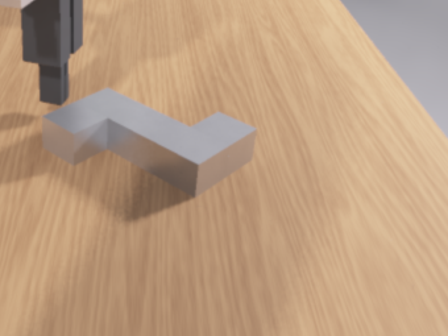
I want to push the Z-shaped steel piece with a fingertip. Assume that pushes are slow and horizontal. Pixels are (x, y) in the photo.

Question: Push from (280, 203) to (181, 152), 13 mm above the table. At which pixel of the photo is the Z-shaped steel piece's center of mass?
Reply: (147, 138)

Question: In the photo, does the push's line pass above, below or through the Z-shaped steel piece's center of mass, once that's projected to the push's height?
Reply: Through it

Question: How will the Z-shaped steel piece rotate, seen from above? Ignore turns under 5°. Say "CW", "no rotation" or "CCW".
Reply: no rotation
